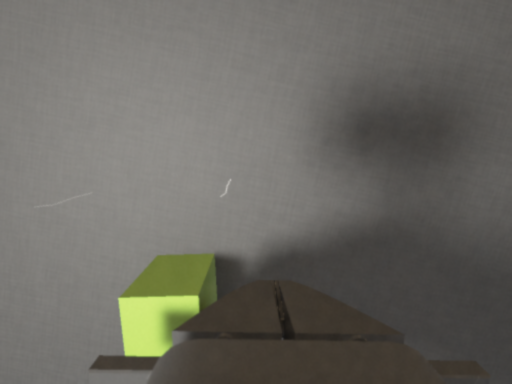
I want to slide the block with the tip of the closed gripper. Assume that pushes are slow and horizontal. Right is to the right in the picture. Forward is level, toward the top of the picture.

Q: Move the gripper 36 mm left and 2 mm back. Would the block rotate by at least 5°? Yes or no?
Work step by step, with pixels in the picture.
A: The push goes from (274, 286) to (198, 290).
In the picture, it goes mostly left.
The center of mass is at (176, 300). Projected to the push's height, it's at (182, 289).
The push's line passes through the center of mass.
Pushing left, through the center of mass, slides it with almost no turn.
Answer: No
